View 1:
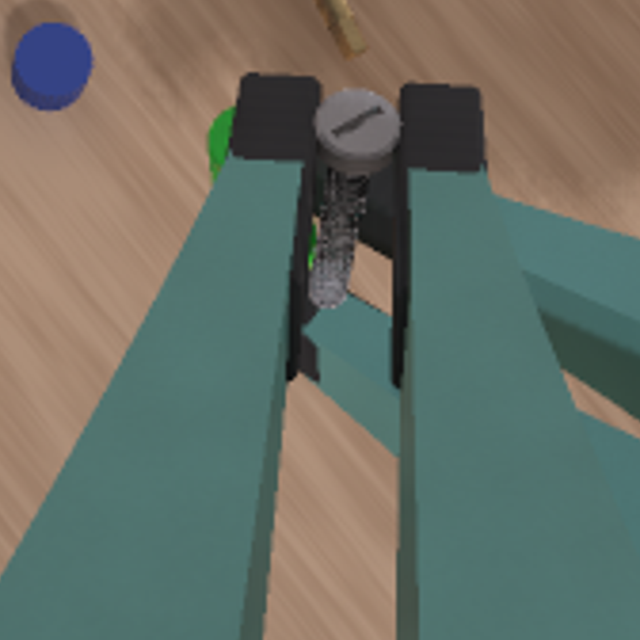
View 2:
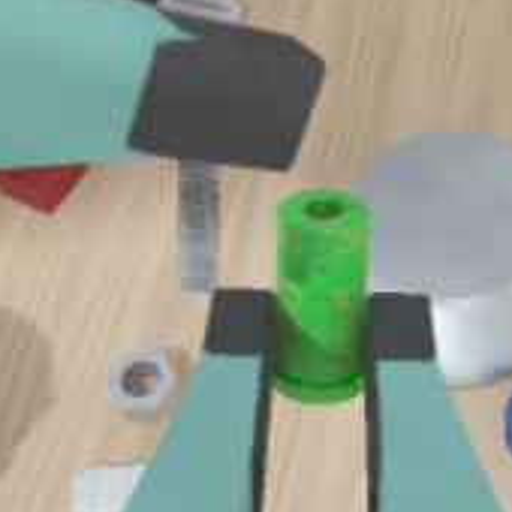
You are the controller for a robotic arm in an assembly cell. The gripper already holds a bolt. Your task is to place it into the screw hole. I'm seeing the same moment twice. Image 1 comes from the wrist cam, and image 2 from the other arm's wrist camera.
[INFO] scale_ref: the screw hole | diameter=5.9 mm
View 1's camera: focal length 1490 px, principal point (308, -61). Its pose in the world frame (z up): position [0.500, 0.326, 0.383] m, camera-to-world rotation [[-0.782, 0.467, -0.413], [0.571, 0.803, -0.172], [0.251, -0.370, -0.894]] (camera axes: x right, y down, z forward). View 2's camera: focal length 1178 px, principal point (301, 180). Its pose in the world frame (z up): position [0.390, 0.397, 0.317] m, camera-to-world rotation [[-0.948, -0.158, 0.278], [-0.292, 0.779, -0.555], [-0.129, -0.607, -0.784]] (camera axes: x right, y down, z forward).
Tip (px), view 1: (327, 292)
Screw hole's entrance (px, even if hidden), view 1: (254, 137)
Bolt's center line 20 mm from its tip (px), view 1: (342, 208)
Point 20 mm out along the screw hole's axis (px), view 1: (246, 46)
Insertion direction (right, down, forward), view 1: [0.03, 0.69, 0.73]
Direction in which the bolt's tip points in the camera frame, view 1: [-0.08, 0.67, 0.74]
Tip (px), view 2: (198, 284)
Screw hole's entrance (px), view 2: (323, 209)
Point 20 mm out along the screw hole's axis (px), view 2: (326, 77)
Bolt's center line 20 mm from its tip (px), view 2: (199, 146)
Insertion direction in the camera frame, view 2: [-0.01, 0.89, 0.46]
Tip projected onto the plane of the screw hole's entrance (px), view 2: (198, 294)
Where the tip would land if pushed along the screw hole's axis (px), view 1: (327, 297)
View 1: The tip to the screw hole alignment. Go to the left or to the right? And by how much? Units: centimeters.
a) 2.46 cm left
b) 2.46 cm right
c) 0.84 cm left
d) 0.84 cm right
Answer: c
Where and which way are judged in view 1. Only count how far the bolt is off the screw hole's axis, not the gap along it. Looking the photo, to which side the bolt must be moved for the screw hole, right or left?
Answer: Left
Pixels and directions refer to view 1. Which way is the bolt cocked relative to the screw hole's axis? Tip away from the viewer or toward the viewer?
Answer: Away
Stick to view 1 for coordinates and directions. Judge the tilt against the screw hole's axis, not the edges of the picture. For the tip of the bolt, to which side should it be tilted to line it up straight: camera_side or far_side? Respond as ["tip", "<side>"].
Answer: ["tip", "camera_side"]
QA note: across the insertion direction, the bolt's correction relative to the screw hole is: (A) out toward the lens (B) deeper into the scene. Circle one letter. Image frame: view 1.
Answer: B
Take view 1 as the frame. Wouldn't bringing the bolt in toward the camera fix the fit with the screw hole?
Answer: No
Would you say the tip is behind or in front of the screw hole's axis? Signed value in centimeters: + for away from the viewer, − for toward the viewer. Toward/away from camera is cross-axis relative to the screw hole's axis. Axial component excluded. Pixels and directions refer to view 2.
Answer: -2.17
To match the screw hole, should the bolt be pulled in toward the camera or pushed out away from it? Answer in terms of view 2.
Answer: Pushed out
